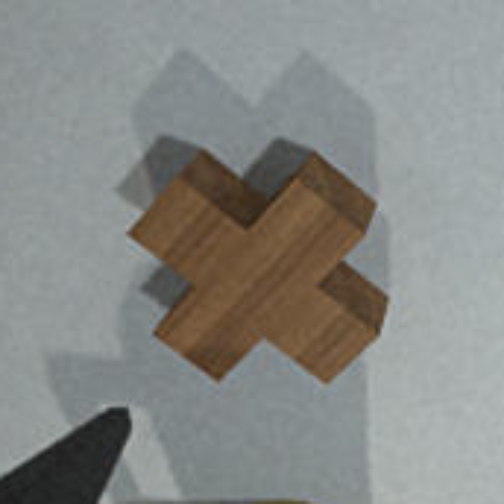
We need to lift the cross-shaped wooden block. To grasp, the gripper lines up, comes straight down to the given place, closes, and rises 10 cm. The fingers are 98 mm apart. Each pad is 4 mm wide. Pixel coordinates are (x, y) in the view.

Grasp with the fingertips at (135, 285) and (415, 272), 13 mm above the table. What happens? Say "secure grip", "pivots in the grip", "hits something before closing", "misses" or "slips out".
secure grip
